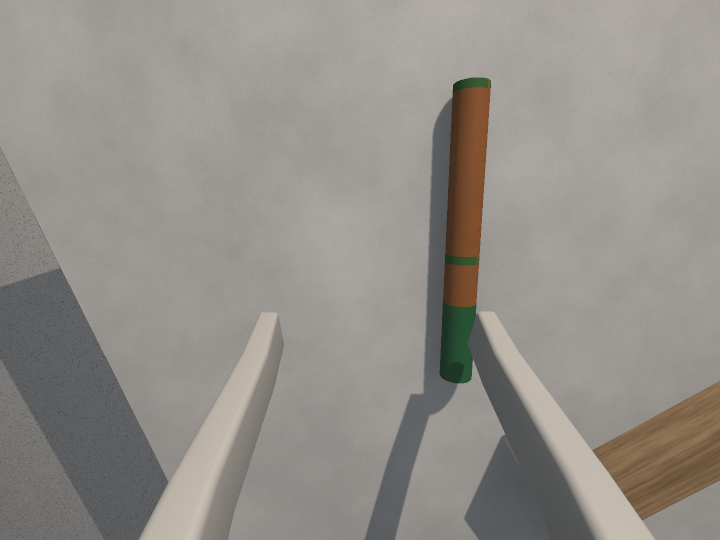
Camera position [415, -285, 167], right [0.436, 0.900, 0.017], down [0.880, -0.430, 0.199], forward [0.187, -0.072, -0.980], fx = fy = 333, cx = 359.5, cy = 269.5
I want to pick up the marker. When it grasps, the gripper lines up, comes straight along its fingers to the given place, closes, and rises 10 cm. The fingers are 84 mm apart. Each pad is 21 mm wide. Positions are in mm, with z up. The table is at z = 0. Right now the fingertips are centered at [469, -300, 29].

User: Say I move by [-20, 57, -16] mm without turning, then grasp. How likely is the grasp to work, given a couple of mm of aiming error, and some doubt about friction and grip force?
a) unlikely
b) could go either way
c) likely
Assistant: b
